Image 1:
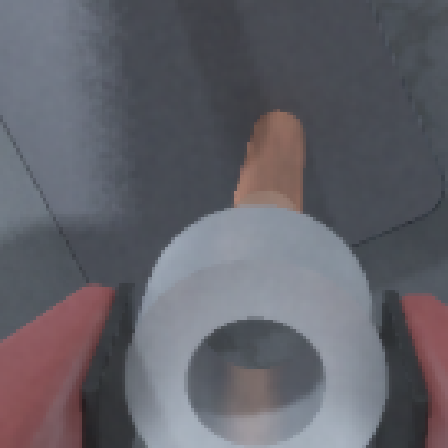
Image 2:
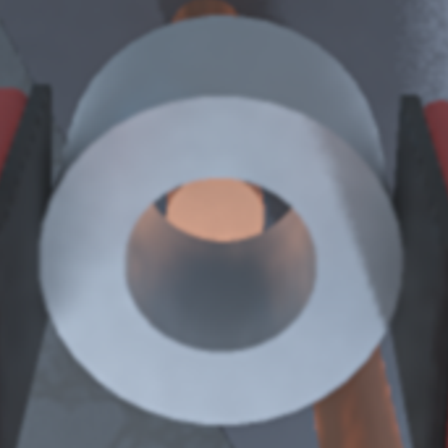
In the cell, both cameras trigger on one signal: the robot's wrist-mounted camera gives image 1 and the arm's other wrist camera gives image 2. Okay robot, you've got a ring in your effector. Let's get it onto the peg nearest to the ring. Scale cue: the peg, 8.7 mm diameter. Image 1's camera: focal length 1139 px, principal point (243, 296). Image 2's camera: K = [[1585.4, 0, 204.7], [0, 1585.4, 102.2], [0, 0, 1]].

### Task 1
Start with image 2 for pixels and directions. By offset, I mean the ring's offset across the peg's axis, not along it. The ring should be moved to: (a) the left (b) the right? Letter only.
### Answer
a

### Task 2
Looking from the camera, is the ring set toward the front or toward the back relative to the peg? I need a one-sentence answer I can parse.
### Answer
It is set toward the front.

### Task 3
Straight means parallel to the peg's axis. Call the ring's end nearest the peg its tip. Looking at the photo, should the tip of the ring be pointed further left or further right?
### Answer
It should be pointed further left.

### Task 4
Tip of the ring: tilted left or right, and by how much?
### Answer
Right by 2°
